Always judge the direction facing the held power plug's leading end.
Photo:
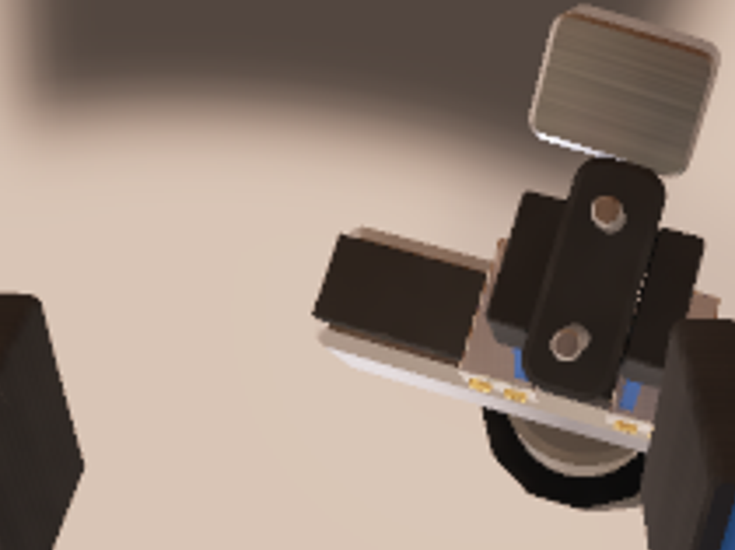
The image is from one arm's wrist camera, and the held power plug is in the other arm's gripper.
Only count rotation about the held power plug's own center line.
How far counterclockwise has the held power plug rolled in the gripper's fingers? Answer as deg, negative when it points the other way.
-1
